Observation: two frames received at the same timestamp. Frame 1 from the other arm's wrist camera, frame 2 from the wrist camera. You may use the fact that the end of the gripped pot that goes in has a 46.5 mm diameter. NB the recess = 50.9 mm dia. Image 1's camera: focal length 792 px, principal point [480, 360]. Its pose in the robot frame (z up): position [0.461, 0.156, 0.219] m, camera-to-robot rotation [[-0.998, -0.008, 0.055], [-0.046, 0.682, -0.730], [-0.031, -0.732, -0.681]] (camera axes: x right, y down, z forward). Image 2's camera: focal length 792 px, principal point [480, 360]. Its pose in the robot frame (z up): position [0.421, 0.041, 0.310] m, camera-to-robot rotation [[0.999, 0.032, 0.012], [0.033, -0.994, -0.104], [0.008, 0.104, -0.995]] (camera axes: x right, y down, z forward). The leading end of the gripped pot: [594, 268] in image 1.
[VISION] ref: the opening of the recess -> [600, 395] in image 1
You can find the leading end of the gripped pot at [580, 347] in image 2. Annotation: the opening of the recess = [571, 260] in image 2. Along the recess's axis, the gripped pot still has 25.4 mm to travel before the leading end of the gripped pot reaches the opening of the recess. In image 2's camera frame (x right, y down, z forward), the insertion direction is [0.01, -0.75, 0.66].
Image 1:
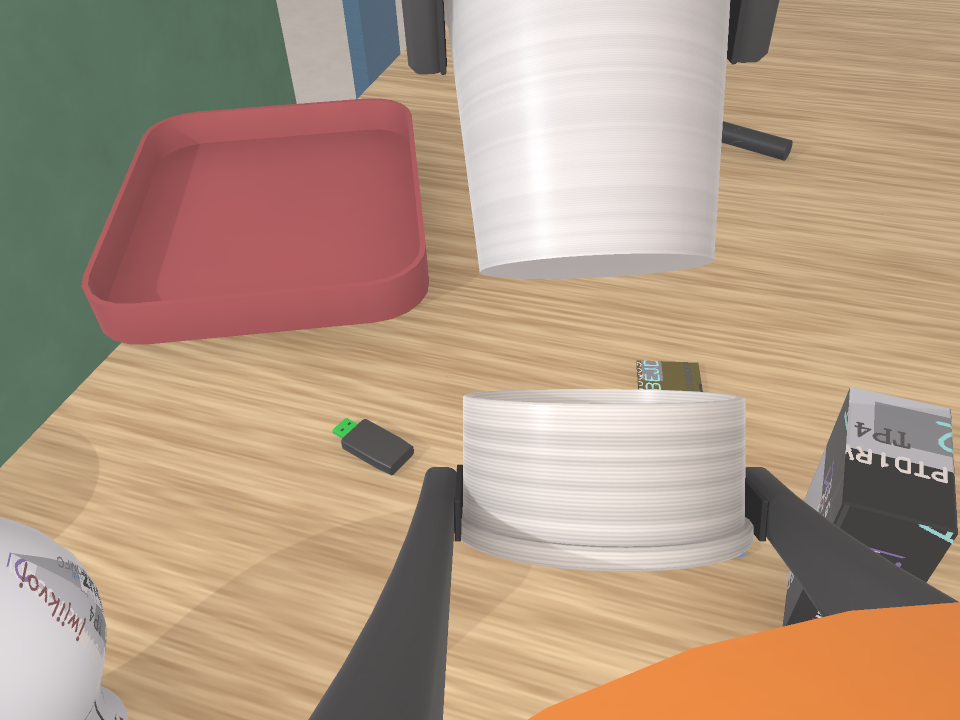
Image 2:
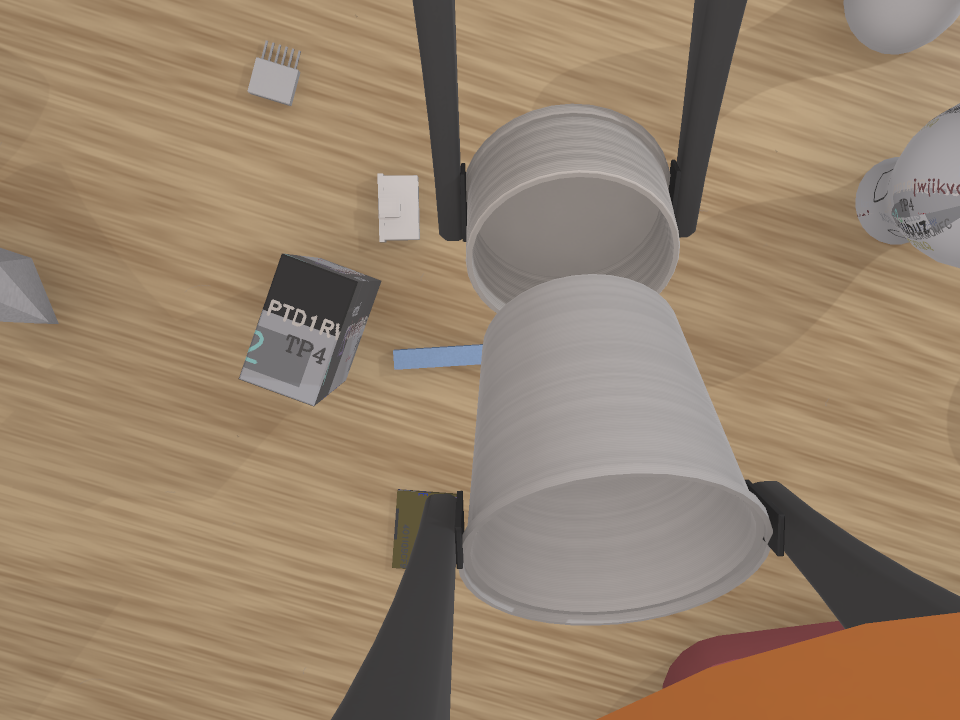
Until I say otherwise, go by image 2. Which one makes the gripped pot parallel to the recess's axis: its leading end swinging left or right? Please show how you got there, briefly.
Leading end at [580, 347]
50 mm back along its center line: [609, 535]
If it were straight, that would be at [599, 536]
The difference has a component of 9.5 px right
At about 5.17 px/mm, that's 9.5 / 5.17 = 1.8 mm
Its rear end leans asin(1.8 / 50) = 2° that way, so its leading end points left
So: right
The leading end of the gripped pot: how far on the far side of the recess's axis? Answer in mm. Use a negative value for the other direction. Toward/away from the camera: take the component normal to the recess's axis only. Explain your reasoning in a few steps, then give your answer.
Image 2: leading end at [580, 347], recess at [571, 260]
Image 1: leading end at [594, 268], recess at [600, 395]
Let g be the gap along the axis, d the offset away from image 2's camera, and s the offset to the right in image 2
s ≈ -0.2 mm
In image 2 it looks 20.5 mm out along the axis: 0.66 g + 0.75 d = 20.5
In image 1 it looks 25.6 mm out along the axis: 1.0 g + 0.05 d - 0.02 s = 25.6
Solving: g = 25.3 mm, d = 5.0 mm
So: +5.0
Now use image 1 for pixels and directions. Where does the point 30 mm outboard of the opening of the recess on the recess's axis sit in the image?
[600, 242]
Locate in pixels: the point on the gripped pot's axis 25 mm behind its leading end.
[590, 143]
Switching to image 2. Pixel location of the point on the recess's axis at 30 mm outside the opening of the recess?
[581, 347]
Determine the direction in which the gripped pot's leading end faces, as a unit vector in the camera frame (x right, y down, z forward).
[-0.03, -0.74, 0.67]
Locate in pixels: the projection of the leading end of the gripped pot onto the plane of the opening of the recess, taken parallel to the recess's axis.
[572, 274]
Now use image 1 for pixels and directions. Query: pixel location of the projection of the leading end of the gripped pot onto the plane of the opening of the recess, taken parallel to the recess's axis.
[594, 393]
